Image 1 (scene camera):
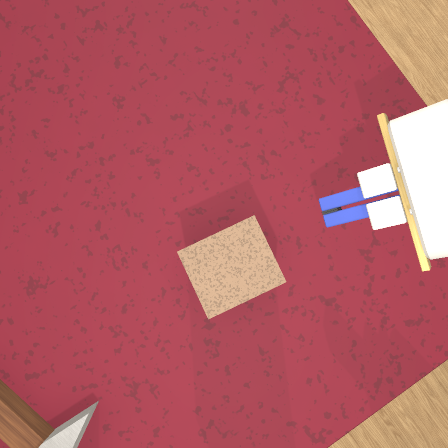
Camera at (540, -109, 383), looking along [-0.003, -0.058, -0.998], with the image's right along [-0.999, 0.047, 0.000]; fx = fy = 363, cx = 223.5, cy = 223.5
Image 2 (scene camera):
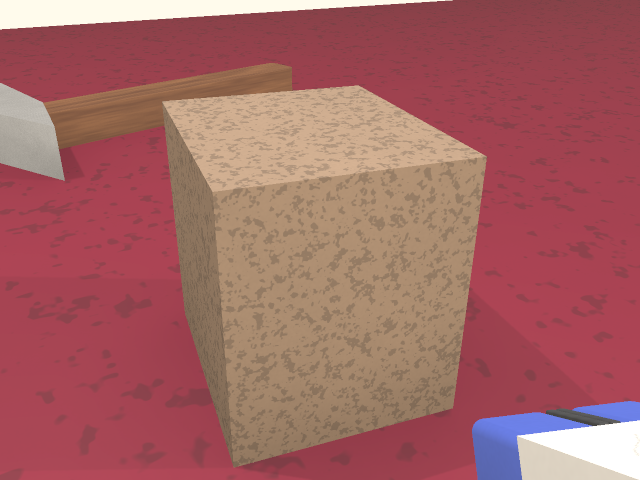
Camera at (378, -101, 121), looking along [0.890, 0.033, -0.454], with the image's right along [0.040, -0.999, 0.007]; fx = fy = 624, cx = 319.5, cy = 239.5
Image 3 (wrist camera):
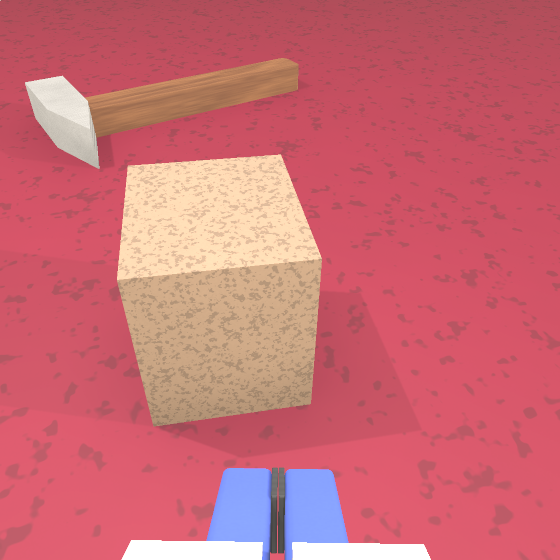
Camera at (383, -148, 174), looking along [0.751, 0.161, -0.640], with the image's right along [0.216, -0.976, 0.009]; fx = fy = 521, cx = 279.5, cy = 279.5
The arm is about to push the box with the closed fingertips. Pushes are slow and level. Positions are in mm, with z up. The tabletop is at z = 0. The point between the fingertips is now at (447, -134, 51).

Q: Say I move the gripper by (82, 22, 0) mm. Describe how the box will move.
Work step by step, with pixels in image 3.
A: The push goes from (278, 493) to (269, 275).
In image 3, it goes mostly up.
The center of mass is at (219, 285). Projected to the push's height, it's at (217, 258).
The push's line passes right of the center of mass.
Pushing up, right of the center of mass, turns it counterclockwise.
Answer: It slides, and turns counterclockwise by about 10° (seen from above).

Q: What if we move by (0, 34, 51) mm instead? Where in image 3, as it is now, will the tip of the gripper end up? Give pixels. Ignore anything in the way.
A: (111, 325)

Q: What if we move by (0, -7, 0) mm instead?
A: (305, 499)
